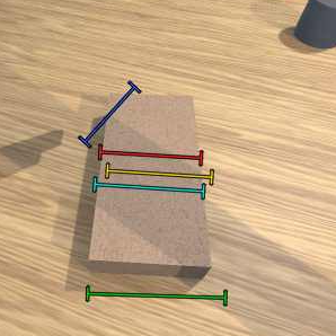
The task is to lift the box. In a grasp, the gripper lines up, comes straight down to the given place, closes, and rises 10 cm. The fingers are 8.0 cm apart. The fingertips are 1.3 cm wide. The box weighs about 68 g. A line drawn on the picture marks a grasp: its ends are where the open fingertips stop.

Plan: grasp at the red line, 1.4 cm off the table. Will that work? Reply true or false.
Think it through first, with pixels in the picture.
Open fingertips: (100, 152) and (201, 158)
Way in: clear.
The fingers overlap it by 1.0 cm from their tips.
Width at the pads: 7.2 cm
Once gripped, the pads press on it head-on.
Weight: about 68 g
Center of mass: (149, 172), 1.5 cm horizontally from the middle of where it's gripped
The pads can hold that.
Answer: true
